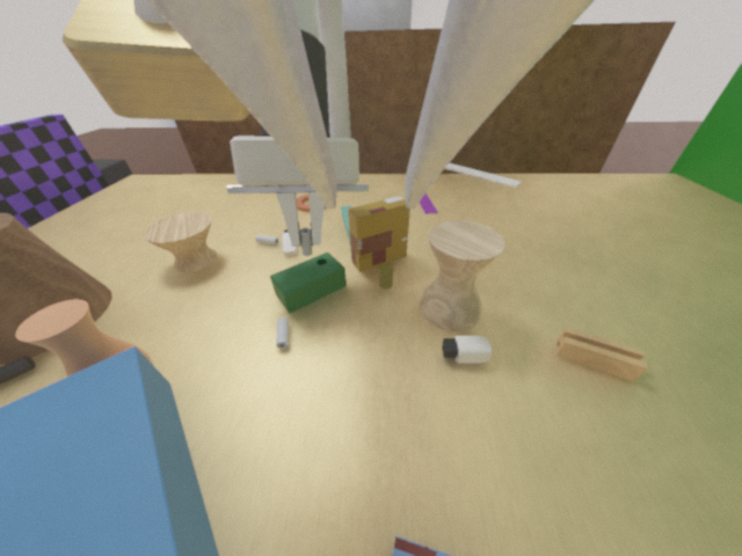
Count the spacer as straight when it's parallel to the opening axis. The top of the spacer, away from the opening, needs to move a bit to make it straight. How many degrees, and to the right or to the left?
4.4° to the left

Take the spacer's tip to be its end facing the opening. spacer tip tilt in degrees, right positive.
-4.4

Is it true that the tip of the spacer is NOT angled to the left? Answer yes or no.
no

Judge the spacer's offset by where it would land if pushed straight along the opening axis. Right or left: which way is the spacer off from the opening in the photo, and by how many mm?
Left, 12 mm

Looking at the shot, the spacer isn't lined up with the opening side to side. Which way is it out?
Left

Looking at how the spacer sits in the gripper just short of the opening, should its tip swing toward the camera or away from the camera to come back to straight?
Its tip should swing 9.1° toward the camera.

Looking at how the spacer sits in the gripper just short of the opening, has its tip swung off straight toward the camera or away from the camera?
Its tip has swung 9.1° away from the camera.
